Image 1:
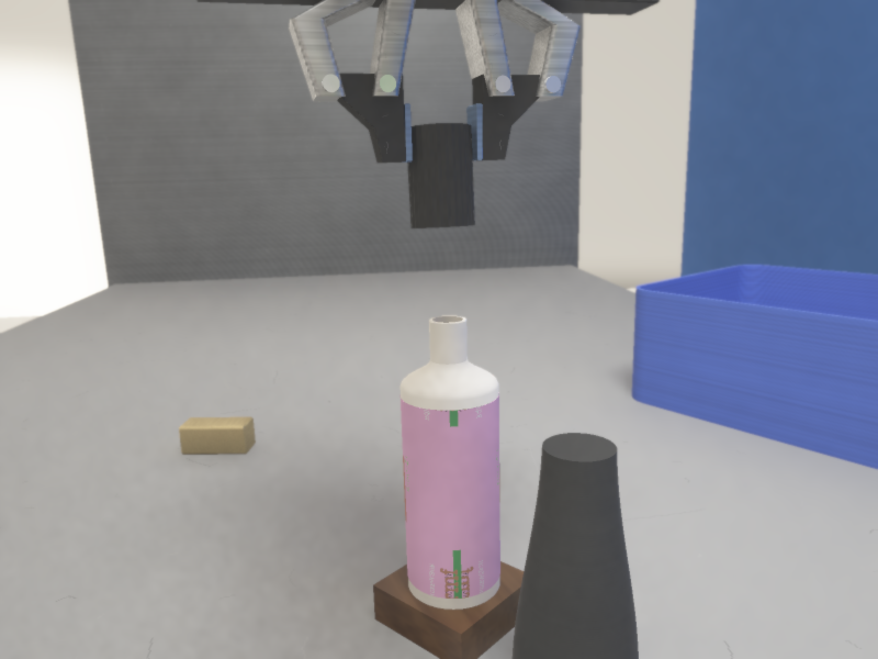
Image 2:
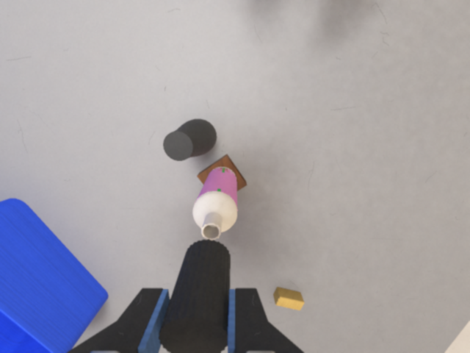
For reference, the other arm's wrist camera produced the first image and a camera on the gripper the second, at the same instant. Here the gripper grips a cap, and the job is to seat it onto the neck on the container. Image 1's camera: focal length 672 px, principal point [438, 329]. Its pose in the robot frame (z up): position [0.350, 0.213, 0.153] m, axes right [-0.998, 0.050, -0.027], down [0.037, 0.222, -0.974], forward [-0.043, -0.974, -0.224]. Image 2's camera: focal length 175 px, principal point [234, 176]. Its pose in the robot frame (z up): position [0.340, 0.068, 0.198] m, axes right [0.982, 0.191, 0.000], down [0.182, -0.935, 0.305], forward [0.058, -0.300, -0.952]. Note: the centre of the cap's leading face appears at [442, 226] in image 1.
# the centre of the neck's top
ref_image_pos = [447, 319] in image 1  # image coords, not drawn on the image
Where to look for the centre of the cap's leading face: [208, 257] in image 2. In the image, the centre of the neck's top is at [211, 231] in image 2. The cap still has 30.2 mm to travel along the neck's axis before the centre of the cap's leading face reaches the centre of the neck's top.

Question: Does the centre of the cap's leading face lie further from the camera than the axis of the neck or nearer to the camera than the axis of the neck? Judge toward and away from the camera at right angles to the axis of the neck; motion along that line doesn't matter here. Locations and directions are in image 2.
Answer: Nearer
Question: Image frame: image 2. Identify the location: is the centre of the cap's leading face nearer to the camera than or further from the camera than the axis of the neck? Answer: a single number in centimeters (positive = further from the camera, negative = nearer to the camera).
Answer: -0.93
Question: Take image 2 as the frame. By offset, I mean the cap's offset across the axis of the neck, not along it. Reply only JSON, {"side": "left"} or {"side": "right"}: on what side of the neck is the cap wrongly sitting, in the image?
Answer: {"side": "right"}
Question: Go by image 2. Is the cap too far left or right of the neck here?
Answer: right
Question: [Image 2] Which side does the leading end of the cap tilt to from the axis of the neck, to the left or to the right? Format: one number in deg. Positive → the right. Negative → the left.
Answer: -1
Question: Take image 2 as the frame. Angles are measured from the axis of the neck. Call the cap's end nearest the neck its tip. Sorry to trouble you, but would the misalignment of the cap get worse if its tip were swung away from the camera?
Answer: No
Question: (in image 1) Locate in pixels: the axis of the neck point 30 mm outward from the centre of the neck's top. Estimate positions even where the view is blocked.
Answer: [445, 225]
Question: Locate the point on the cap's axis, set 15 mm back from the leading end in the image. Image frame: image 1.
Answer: [440, 175]
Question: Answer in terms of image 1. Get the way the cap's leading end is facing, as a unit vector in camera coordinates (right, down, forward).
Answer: [0.05, 0.98, 0.17]
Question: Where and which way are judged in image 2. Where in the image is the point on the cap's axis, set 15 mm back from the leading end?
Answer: [202, 291]
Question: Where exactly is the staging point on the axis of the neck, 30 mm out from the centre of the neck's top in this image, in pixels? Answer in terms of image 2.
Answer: [202, 273]
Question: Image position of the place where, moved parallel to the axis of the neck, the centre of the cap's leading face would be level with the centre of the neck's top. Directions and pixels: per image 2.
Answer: [215, 219]
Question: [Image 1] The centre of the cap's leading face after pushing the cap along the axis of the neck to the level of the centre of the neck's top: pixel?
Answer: [445, 325]
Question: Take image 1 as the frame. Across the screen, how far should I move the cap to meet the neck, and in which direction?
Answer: 0.8 mm to the right
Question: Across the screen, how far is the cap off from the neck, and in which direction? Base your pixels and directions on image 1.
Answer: 0.8 mm to the left
